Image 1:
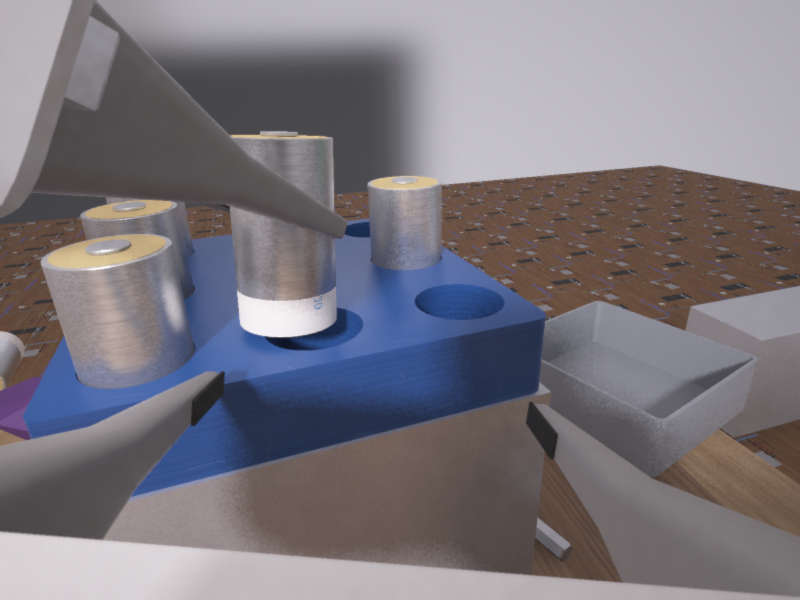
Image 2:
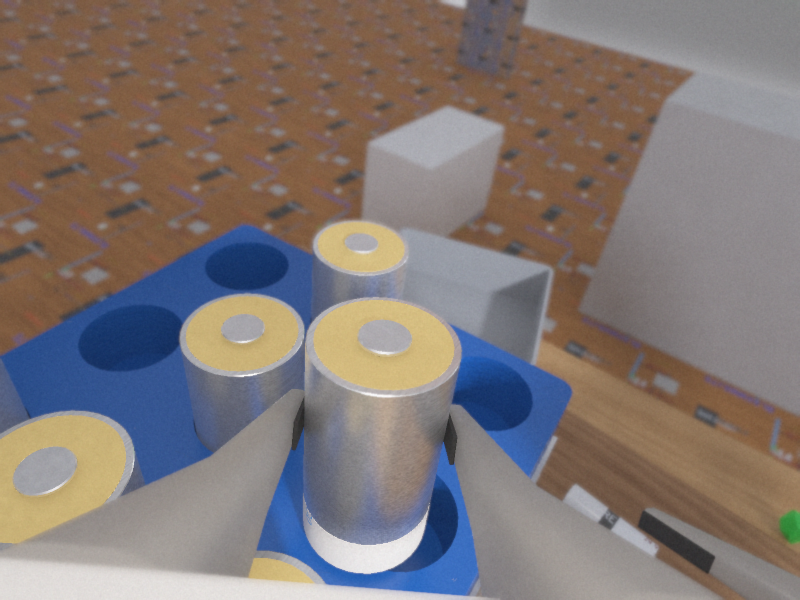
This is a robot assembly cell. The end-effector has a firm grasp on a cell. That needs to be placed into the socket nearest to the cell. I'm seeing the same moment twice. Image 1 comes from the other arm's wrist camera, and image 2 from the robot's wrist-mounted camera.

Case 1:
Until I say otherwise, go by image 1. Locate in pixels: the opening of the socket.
(314, 326)
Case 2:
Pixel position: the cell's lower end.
(289, 319)
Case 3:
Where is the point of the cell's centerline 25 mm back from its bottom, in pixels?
(285, 249)
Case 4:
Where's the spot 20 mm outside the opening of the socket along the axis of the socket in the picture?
(308, 272)
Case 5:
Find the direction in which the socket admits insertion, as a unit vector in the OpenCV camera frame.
[0.03, 0.92, 0.40]
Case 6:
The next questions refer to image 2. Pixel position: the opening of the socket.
(398, 511)
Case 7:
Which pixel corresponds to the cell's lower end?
(364, 515)
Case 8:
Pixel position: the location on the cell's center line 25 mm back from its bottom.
(371, 454)
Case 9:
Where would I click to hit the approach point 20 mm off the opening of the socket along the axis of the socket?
(407, 469)
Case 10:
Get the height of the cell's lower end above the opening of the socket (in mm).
1.5
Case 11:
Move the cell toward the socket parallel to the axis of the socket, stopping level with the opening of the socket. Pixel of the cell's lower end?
(364, 518)
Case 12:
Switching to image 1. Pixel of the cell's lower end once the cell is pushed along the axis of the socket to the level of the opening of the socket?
(289, 323)
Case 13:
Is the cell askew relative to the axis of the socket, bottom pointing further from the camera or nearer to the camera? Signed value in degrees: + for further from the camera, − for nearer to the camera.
-4
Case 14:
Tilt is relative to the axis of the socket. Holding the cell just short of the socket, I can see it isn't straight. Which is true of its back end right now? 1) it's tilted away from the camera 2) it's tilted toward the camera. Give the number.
1
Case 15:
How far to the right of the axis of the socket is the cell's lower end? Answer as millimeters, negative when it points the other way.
-8.2
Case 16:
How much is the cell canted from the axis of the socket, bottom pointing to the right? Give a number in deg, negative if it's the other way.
-4
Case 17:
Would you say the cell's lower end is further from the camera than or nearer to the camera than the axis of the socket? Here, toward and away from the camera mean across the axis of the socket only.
further
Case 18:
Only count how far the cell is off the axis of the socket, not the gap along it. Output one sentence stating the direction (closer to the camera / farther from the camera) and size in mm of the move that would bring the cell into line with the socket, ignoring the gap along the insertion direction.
Move it 5.4 mm closer to the camera.
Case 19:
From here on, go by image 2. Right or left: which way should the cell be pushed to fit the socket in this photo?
It should be pushed to the right.
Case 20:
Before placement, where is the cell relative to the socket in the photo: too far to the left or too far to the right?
It's too far to the left.
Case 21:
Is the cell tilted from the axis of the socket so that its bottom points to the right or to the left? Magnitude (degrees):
1° right
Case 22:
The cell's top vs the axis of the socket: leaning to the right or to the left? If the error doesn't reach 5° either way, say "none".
none
